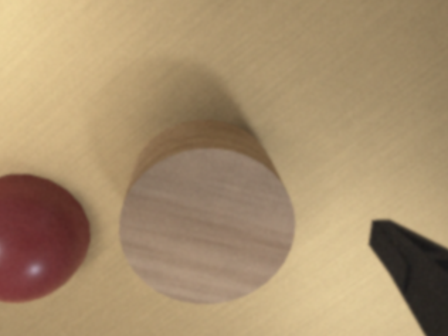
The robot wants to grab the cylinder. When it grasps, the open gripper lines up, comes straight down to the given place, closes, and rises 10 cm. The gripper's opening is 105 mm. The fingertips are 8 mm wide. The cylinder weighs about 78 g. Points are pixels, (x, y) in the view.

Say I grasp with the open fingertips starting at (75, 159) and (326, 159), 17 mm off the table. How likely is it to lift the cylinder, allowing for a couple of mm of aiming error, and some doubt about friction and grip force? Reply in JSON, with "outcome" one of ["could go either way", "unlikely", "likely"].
{"outcome": "could go either way"}
